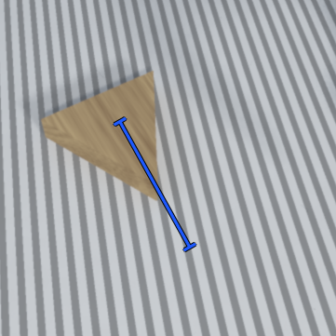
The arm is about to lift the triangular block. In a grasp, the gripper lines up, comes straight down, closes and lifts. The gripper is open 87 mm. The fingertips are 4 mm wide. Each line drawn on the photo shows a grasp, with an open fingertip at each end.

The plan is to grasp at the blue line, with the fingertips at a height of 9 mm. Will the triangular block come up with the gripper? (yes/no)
no
